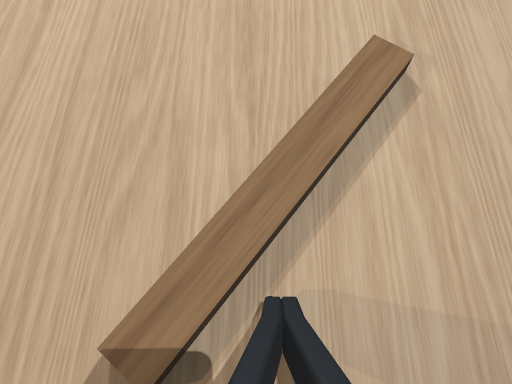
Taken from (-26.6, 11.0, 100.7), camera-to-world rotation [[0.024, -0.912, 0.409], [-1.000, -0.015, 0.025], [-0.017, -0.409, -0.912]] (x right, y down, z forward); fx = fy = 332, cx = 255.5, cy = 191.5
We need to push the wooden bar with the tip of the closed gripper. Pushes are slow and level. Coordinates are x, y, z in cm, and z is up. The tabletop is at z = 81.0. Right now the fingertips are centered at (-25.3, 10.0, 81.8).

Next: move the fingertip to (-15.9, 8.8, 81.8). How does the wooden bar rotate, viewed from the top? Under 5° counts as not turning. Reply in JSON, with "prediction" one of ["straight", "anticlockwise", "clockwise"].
{"prediction": "straight"}

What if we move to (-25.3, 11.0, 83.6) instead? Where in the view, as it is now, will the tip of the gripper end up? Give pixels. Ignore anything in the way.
(261, 312)

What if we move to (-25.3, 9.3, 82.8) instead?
(296, 314)
